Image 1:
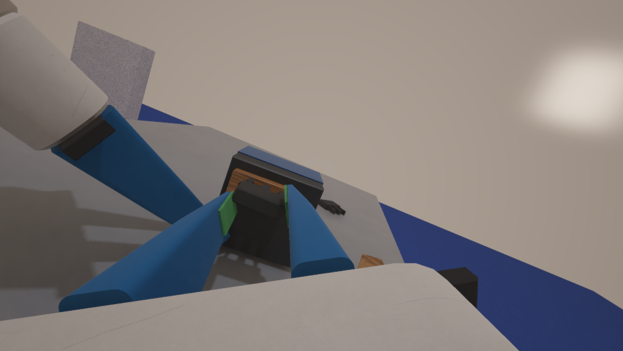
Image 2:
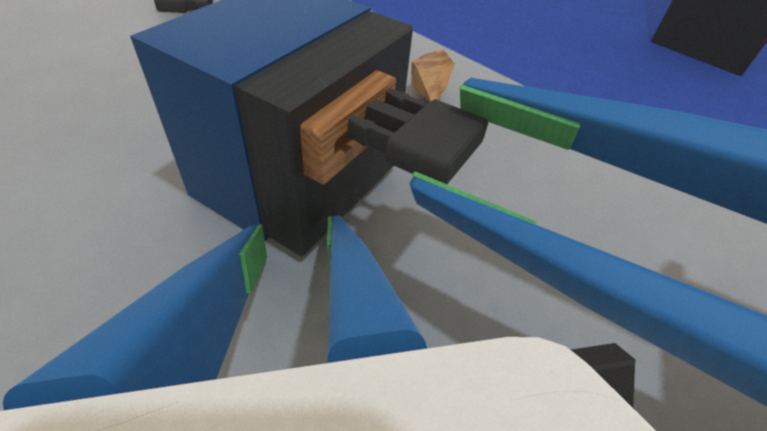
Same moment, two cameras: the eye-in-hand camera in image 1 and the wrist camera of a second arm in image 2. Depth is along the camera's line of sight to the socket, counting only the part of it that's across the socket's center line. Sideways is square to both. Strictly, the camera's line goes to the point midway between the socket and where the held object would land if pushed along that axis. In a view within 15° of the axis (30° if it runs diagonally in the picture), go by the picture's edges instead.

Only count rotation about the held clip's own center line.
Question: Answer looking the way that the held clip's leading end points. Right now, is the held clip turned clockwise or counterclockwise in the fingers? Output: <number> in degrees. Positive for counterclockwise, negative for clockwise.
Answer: -30.3
